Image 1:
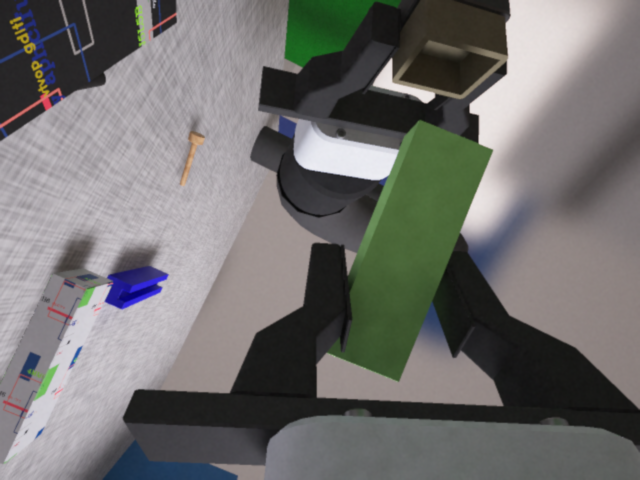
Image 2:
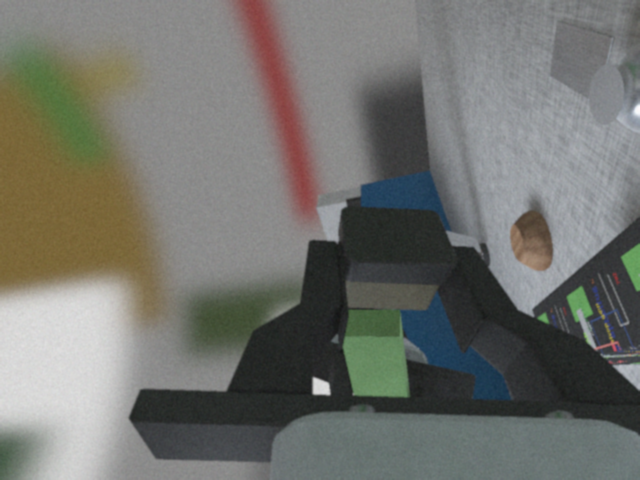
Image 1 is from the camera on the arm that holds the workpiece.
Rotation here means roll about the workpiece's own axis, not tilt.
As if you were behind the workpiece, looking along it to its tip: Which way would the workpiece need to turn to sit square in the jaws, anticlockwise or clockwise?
clockwise
